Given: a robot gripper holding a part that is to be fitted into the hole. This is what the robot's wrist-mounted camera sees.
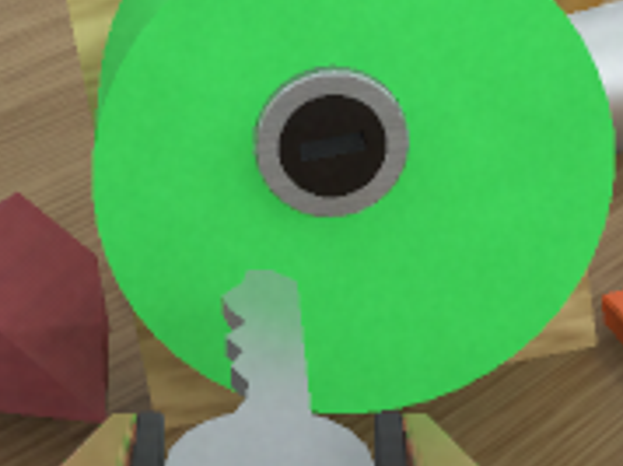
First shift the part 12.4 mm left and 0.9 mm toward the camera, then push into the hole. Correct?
No. That move goes the wrong way. Swing the part's rear end 3° right, pivoting on its leading end. Turn it 10° counterclockwise, as seen from its rear end. Shift the part 12.4 mm right and 0.9 mm toward the camera. Then slide it straight in.

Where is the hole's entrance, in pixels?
[332, 146]

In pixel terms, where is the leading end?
[258, 278]

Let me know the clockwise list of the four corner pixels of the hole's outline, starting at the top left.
[298, 143], [363, 131], [366, 149], [301, 161]

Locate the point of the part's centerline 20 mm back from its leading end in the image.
[263, 370]

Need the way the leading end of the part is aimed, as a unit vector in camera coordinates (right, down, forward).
[-0.03, -0.27, 0.96]

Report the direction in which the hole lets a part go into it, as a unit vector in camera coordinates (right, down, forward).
[-0.08, -0.25, 0.97]

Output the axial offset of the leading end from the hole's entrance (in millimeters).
31.1

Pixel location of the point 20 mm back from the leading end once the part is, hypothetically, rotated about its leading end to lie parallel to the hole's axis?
[272, 366]

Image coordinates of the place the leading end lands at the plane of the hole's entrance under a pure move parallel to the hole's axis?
[242, 174]
